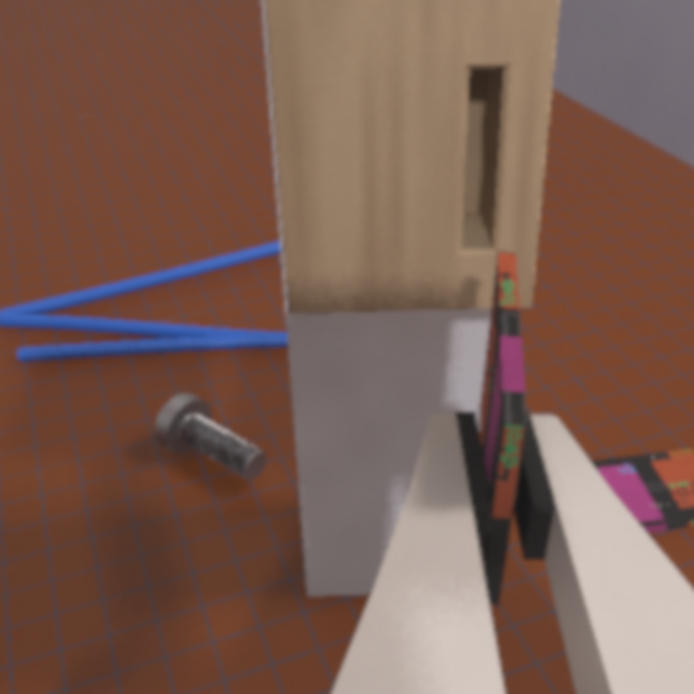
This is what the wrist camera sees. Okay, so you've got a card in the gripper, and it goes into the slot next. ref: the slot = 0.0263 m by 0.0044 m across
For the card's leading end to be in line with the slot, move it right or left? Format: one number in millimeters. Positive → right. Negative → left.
4.4
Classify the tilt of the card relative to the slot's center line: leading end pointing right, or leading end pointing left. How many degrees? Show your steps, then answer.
Leading end at (496, 335)
30 mm back along its center line: (500, 506)
If it were straight, that would be at (541, 507)
The difference has a component of 38.5 px left
At about 10.37 px/mm, that's 38.5 / 10.37 = 3.7 mm
Its rear end leans asin(3.7 / 30) = 7° that way, so its leading end points right
Answer: Right, 7 degrees
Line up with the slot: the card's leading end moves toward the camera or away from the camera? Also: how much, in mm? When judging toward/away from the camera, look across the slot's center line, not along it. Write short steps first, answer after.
Leading end at (496, 335), slot at (482, 165)
Gap along the axis ≈ 20.2 mm
Pushed straight in, it lands at (476, 258)
Its miss has a component of 86.8 px away from the camera
Scale that way ≈ 6.4 px/mm
Offset = 86.8 / 6.4 = 13.6 mm
Answer: Toward, 13.6 mm
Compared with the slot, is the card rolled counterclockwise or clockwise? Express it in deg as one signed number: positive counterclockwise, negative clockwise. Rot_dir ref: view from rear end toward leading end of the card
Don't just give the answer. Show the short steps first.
Across its leading end, its midline runs from (488, 335) to (504, 336)
Matched to the slot, that would run from (487, 335) to (504, 336)
So it's rolled about 2° clockwise
Answer: -2
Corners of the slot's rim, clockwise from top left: (470, 69), (504, 68), (493, 251), (462, 251)
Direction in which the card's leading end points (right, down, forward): [0.11, -0.53, 0.84]
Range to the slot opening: 12.5 cm
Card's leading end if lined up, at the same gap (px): (504, 233)
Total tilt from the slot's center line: 7 degrees
